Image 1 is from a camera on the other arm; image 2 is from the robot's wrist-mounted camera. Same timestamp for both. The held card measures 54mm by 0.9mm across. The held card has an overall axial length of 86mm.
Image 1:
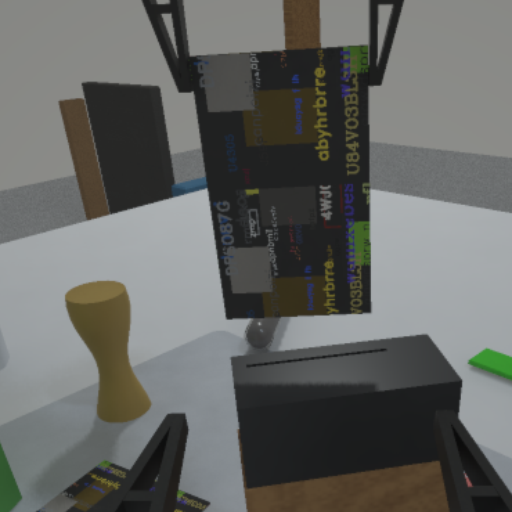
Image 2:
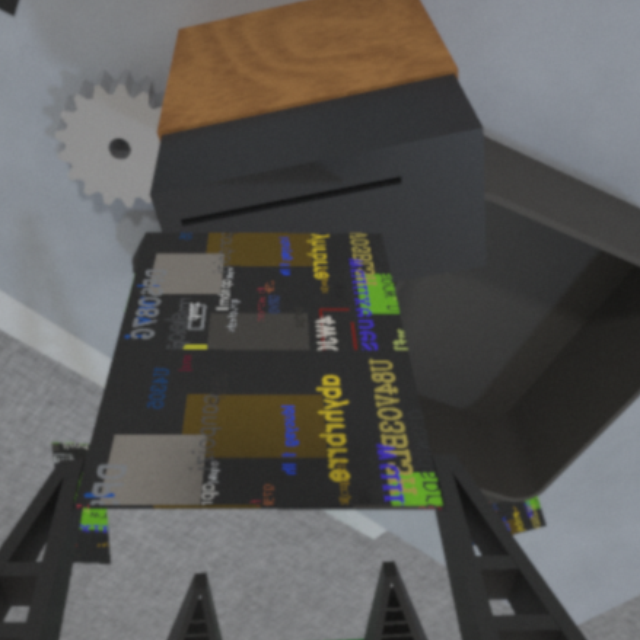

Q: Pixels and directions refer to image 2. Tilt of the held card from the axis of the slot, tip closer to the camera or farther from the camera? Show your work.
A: If it were straight, the held card would be seen about 29° from end-on
It's seen about 27° from end-on
Its rear end leans 29 - 27 = 2° closer to the camera, so its tip points farther from the camera
Answer: Farther

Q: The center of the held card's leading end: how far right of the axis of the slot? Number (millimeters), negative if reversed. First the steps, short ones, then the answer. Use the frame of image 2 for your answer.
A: Tip at [263, 234], slot at [289, 201]
Gap along the axis ≈ 17.3 mm
Pushed straight in, it lands at [262, 198]
Its miss has a component of 26.6 px left
Scale that way ≈ 4.08 px/mm
Offset = 26.6 / 4.08 = 6.5 mm
Answer: -6.5

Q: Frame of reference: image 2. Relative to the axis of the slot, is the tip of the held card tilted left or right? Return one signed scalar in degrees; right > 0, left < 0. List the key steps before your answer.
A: Tip at [263, 234]
50 mm back along its center line: [261, 363]
If it were straight, that would be at [267, 372]
The difference has a component of 5.5 px left
At about 5.5 px/mm, that's 5.5 / 5.5 = 1.0 mm
Its rear end leans asin(1.0 / 50) = 1° that way, so its tip points right
Answer: 1

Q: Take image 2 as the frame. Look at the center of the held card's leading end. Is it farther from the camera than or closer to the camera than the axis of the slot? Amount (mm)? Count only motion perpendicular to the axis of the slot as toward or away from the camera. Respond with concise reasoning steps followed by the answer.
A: Image 2: tip at [263, 234], slot at [289, 201]
Image 1: tip at [298, 316], slot at [317, 357]
Let g be the gap along the axis, d the offset away from image 2's camera, and s the offset to the right in image 2
s ≈ -6.5 mm
In image 2 it looks 6.7 mm out along the axis: 0.46 g + 0.89 d + 0.03 s = 6.7
In image 1 it looks 15.7 mm out along the axis: 0.87 g - 0.49 d + 0.01 s = 15.7
Solving: g = 17.4 mm, d = -1.3 mm
Answer: Closer, 1.3 mm

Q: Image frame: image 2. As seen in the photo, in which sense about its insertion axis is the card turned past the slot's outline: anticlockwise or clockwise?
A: clockwise

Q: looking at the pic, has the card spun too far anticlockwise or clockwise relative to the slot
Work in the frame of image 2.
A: clockwise
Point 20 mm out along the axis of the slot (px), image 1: [315, 310]
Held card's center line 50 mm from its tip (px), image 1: [287, 175]
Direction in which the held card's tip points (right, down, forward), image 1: [0.06, 0.87, 0.50]
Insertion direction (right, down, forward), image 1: [0.03, 0.85, 0.53]
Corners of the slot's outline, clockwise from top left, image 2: [182, 219], [399, 176], [400, 183], [184, 226]
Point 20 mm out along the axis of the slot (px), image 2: [292, 243]
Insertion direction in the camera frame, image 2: [-0.02, -0.68, 0.73]
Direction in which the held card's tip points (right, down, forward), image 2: [0.01, -0.65, 0.76]
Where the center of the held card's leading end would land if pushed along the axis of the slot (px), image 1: [300, 357]
